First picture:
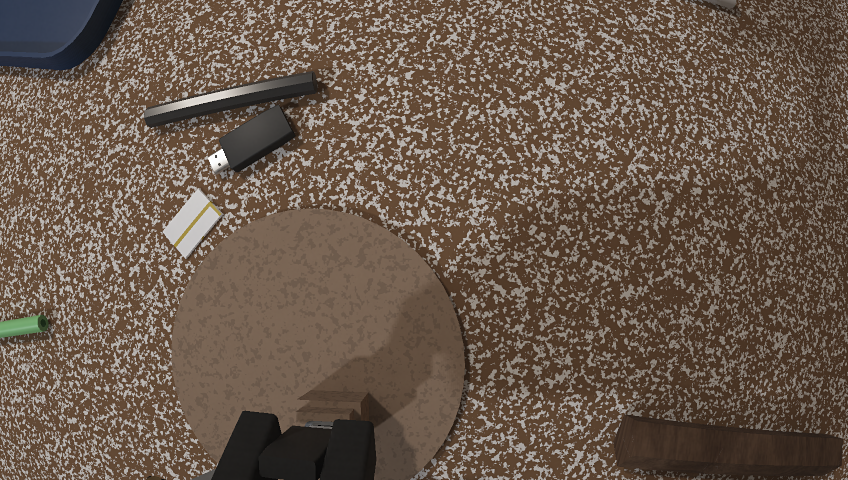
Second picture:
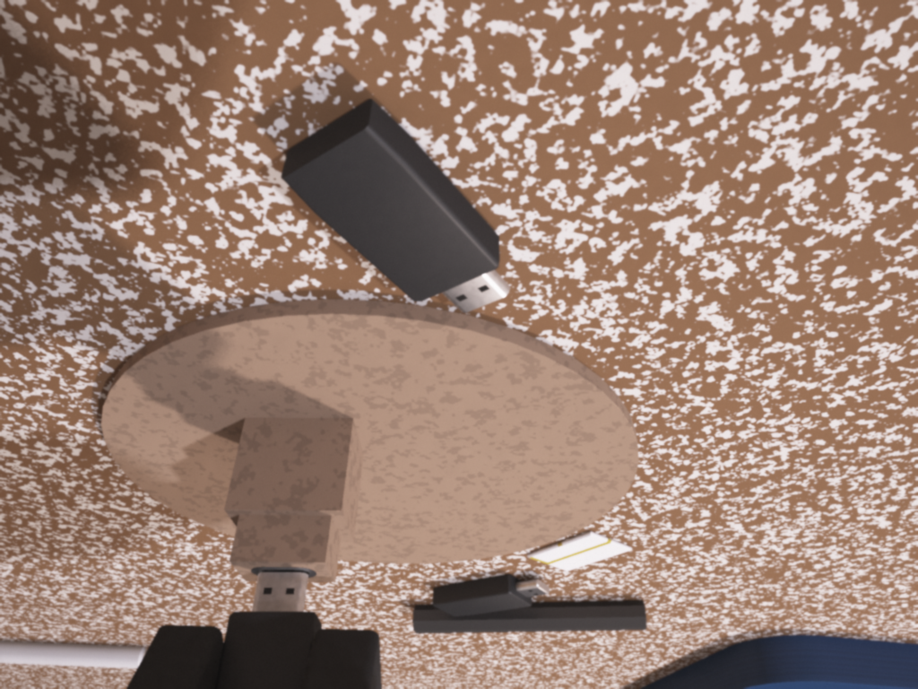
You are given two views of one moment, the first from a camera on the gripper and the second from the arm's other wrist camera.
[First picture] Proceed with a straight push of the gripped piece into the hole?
Yes. It's lined up and straight, so guide it straight in.
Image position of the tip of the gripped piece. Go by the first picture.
[322, 430]
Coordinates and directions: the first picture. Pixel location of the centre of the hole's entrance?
[322, 429]
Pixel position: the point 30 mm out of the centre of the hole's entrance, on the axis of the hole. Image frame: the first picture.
[293, 461]
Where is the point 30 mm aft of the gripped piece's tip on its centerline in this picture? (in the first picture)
[290, 465]
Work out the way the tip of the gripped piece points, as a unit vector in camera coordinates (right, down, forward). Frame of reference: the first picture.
[0.04, 0.11, 0.99]
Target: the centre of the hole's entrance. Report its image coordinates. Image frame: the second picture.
[283, 572]
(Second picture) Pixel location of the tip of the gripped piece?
[283, 573]
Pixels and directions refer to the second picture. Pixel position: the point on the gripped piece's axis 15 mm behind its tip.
[268, 669]
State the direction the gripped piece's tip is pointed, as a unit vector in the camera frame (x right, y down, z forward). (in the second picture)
[0.00, -0.79, 0.61]
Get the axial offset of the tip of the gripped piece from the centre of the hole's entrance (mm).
0.2 mm
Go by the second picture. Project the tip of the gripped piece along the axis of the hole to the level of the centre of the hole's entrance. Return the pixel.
[283, 572]
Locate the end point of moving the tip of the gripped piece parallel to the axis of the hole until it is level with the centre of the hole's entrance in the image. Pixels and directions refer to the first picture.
[322, 429]
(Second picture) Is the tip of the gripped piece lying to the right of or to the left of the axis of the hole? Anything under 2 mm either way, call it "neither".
neither
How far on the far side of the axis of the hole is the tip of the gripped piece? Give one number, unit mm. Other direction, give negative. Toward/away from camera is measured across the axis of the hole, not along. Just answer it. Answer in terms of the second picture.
0.0
